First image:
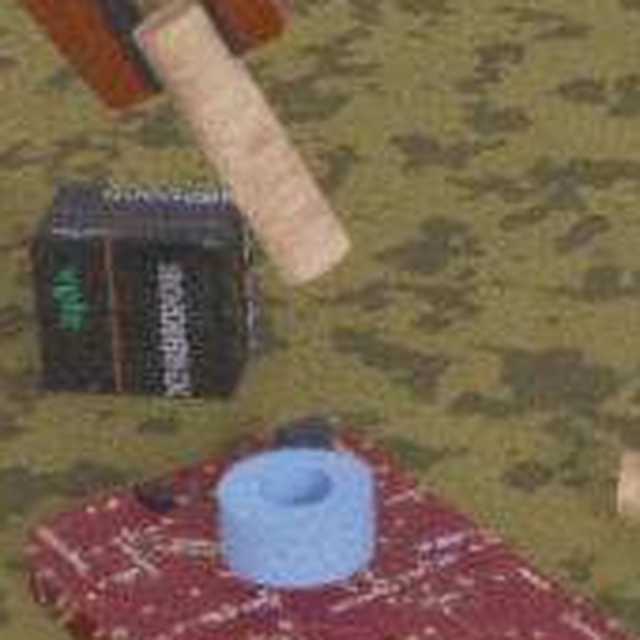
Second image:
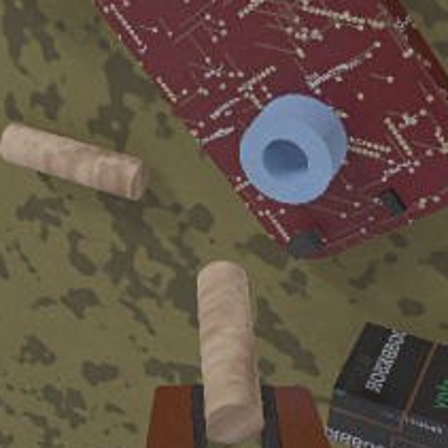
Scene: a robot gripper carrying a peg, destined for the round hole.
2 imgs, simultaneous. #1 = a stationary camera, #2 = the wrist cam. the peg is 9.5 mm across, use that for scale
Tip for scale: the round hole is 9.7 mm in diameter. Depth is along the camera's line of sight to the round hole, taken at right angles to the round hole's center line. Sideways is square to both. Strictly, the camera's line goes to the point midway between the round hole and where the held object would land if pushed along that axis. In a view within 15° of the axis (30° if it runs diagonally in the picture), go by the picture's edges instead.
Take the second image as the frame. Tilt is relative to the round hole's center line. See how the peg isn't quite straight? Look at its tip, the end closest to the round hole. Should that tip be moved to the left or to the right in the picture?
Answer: Right

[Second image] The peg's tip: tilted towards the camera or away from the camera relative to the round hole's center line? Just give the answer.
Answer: away

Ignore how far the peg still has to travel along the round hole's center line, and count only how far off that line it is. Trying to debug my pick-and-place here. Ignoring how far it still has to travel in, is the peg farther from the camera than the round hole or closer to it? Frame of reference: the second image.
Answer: Farther

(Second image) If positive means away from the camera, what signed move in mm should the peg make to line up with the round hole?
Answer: -11.2 mm
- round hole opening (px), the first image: [295, 487]
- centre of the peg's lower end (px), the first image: [316, 261]
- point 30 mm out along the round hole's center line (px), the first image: [284, 272]
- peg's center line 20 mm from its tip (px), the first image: [235, 128]
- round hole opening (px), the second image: [284, 161]
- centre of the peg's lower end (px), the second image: [221, 280]
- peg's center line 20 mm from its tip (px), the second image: [228, 353]
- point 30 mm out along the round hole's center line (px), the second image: [222, 247]
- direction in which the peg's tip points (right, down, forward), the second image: [0.02, -0.68, 0.73]
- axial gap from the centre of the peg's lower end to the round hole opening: 25.8 mm
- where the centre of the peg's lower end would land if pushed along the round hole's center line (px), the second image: [273, 207]
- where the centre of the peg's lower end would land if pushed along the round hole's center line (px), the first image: [325, 442]

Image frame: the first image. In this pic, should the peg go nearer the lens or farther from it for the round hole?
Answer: Nearer

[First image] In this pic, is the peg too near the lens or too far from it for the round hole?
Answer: Too far
